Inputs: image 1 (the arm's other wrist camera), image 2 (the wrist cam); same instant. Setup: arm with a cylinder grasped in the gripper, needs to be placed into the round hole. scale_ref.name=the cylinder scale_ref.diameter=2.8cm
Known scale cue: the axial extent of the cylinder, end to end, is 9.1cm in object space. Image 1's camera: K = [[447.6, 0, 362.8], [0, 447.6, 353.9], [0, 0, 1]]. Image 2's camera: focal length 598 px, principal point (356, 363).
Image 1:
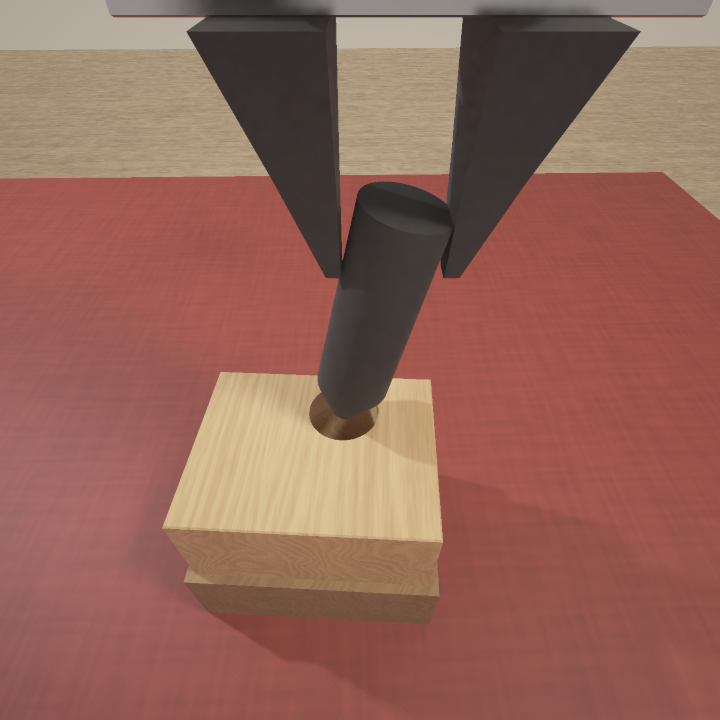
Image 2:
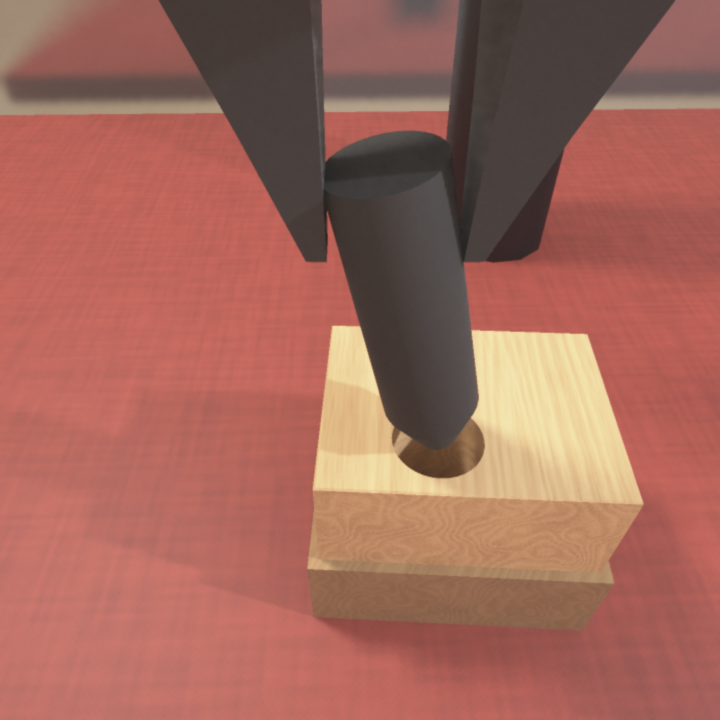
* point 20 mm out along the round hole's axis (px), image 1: (342, 379)
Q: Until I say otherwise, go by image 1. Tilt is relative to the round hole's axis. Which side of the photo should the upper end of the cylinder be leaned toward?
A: The left.
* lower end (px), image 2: (437, 434)
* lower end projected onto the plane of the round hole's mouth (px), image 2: (436, 439)
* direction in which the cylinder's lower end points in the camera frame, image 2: [0.21, 0.70, 0.69]
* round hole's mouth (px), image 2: (438, 439)
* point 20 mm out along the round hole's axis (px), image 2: (444, 397)
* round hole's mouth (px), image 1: (343, 411)
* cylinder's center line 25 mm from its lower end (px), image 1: (357, 367)
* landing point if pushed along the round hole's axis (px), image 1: (345, 411)
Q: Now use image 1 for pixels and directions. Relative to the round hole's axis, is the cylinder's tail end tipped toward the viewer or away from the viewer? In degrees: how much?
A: 1.3° toward
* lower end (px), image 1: (344, 407)
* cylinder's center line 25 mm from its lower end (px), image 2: (426, 379)
